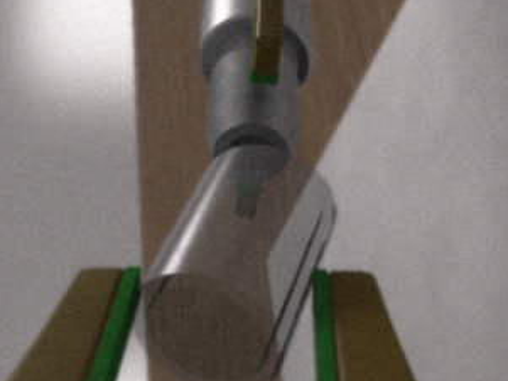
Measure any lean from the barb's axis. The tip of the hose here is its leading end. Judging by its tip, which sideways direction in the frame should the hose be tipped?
Left
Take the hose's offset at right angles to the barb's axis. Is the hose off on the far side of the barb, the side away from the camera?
No
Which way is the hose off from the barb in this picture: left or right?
right
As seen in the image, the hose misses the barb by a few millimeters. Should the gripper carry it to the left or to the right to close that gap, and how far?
To the left, 3.0 mm
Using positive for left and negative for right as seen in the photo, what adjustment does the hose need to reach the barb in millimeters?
+3.0 mm
